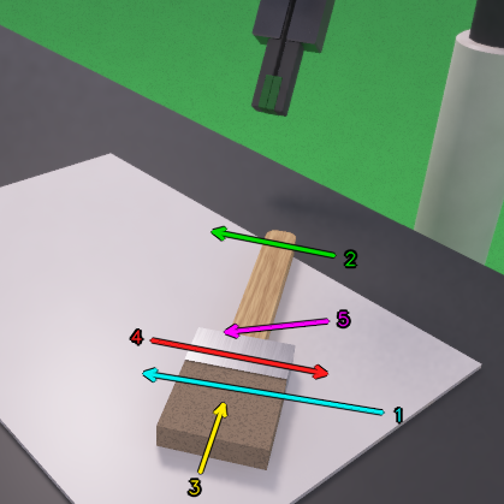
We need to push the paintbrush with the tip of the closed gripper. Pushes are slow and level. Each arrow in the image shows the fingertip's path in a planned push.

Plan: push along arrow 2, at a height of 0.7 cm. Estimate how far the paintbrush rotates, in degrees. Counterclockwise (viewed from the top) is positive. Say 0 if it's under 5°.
24
